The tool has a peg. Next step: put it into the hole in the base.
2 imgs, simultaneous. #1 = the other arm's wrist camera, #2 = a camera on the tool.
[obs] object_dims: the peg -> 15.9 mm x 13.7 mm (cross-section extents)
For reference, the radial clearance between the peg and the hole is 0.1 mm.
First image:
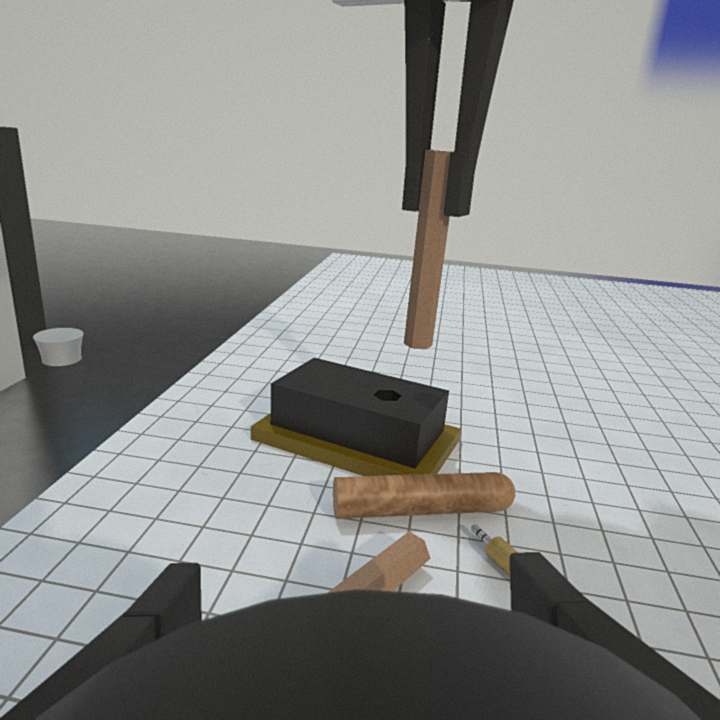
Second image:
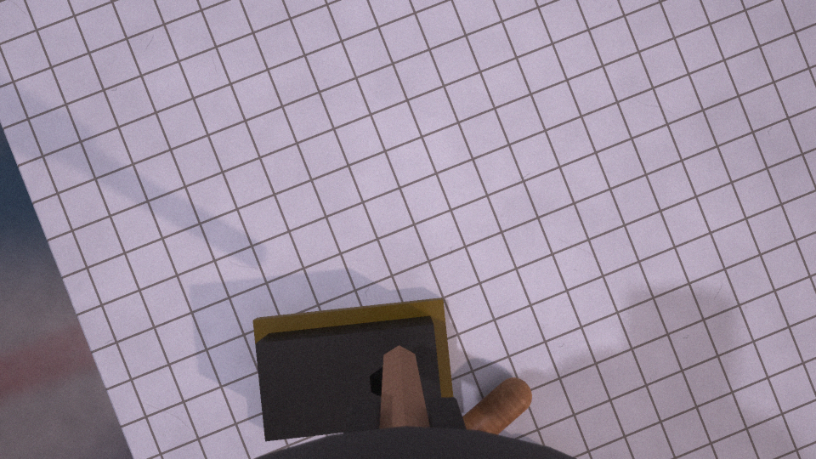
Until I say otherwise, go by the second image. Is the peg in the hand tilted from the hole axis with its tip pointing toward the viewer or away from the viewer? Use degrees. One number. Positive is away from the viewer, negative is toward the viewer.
+0.1
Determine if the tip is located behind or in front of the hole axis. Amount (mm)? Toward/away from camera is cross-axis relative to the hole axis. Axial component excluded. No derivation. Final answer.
in front, 17 mm
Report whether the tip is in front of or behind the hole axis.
in front
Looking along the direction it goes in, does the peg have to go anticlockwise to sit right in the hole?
Yes
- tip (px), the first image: x=417, y=344
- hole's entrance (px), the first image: x=387, y=395
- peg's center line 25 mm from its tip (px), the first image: x=423, y=300
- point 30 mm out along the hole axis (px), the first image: x=392, y=343
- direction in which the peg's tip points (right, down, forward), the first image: [-0.08, 0.92, 0.37]
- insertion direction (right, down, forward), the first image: [-0.07, 0.93, 0.37]
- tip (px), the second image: x=399, y=363
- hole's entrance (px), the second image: x=384, y=382
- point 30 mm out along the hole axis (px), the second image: x=382, y=403
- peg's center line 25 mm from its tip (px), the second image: x=400, y=380
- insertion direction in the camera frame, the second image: [-0.02, 0.01, 1.00]
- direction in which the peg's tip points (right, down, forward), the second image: [-0.04, 0.01, 1.00]
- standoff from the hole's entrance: 27 mm
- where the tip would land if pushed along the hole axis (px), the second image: x=399, y=349
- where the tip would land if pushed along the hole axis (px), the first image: x=413, y=389
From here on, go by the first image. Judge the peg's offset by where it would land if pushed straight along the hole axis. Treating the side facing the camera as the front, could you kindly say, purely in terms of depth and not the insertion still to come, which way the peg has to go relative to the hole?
Toward the front
